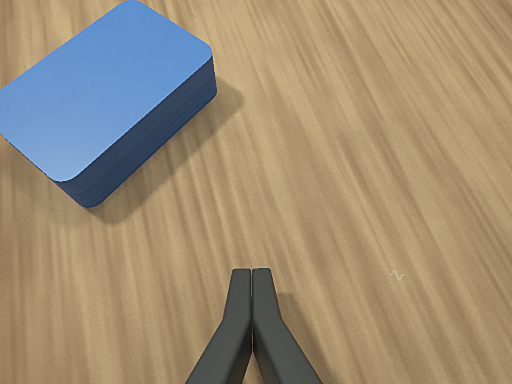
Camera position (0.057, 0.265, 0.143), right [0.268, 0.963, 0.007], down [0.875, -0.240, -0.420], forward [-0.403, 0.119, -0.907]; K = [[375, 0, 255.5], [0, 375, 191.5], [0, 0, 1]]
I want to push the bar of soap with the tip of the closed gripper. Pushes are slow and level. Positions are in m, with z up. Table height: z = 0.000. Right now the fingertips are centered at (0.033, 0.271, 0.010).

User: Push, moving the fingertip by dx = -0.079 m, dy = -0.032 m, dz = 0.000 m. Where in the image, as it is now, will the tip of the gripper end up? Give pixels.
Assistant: (130, 123)

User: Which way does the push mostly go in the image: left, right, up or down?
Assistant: up

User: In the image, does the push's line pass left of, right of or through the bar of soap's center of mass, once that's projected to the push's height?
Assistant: Through it

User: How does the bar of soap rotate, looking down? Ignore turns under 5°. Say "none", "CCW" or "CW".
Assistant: none
